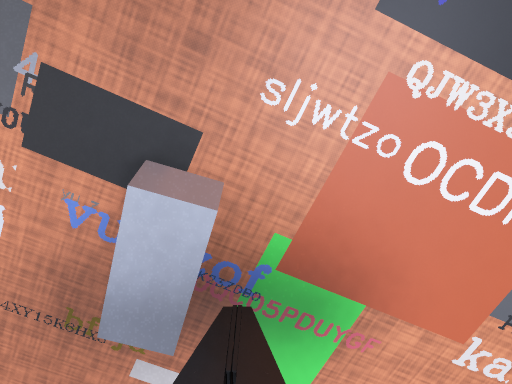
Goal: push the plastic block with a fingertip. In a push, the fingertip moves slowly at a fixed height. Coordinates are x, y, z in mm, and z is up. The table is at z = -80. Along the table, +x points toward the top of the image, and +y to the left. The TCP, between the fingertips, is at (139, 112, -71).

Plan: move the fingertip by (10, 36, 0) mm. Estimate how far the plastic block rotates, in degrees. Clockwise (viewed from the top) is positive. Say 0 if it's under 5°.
44
